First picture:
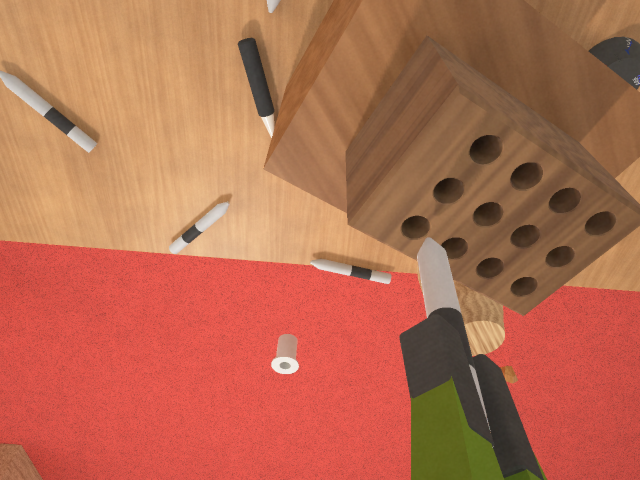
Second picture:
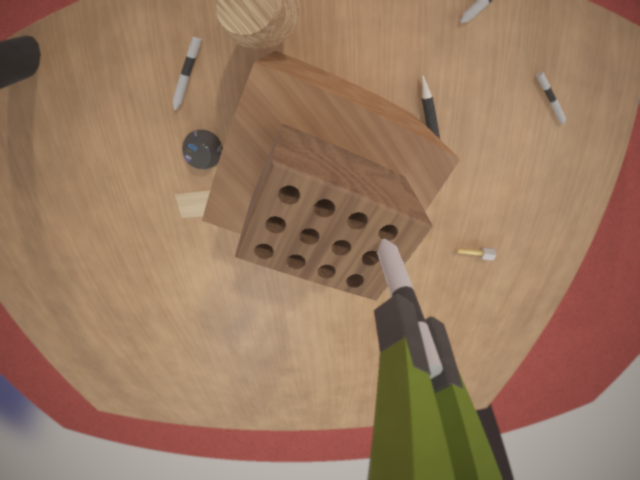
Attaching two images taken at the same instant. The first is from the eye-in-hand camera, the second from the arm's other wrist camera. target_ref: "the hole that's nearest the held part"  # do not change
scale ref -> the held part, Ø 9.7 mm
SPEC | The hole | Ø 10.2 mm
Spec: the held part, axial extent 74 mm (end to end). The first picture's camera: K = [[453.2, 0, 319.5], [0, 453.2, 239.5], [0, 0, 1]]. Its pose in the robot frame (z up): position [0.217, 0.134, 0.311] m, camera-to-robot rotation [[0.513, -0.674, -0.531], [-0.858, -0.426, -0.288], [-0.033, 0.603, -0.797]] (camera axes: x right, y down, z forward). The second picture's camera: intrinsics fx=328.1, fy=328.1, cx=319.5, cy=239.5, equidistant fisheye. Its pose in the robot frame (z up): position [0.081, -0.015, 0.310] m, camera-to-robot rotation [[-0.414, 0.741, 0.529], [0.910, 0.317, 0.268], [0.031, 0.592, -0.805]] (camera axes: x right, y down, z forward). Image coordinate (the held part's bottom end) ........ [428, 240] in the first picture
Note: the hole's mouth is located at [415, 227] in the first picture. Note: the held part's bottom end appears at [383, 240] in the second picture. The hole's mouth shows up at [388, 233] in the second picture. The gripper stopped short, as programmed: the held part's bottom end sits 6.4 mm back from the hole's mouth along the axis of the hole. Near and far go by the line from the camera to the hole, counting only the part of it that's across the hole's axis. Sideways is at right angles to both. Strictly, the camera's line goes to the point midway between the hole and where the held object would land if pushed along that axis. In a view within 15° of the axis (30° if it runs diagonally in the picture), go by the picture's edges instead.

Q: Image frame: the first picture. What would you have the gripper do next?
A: Move the held part 3 mm left and 2 mm closer to the camera. Then guide it straight in.
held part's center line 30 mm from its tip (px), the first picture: [441, 301]
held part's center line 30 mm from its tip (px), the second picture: [398, 282]
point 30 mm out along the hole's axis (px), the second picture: [401, 273]
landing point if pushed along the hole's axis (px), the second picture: [381, 233]
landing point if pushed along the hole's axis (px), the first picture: [425, 229]
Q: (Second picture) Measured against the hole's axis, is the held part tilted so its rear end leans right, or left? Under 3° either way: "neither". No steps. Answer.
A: neither
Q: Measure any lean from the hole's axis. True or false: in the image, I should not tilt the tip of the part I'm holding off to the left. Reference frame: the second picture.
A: True
